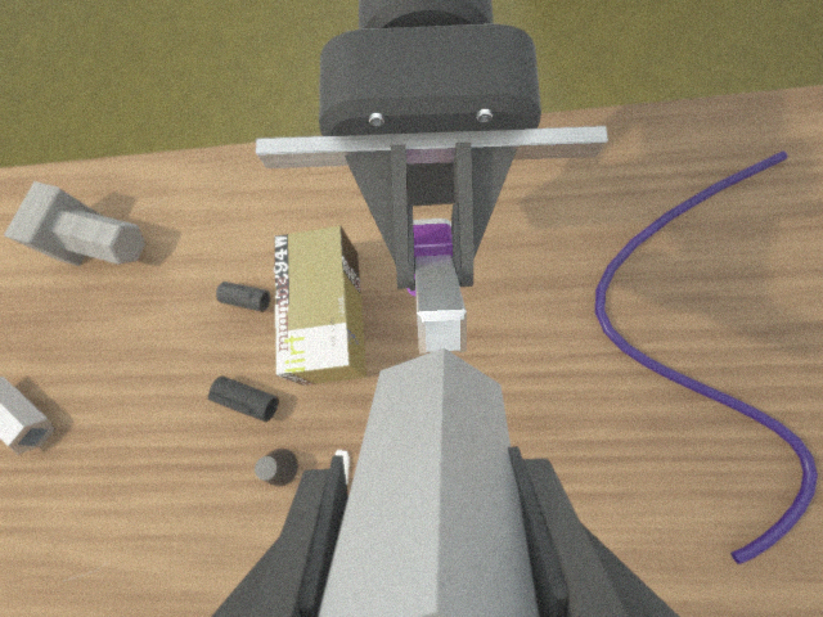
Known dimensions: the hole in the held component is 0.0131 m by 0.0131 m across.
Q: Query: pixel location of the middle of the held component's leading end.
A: [436, 405]
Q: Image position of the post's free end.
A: [443, 336]
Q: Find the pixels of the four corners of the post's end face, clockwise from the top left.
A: [421, 318], [463, 316], [463, 352], [423, 354]
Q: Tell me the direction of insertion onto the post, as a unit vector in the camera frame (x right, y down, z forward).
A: [-0.01, -0.43, 0.90]
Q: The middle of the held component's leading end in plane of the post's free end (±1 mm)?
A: no
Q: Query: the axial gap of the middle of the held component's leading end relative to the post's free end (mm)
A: 29
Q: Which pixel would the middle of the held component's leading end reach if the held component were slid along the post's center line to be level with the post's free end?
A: [430, 336]
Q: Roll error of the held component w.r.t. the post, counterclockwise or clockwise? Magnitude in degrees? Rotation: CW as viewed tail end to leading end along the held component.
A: 22 deg counterclockwise
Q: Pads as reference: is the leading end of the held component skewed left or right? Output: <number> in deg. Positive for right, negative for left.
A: 5
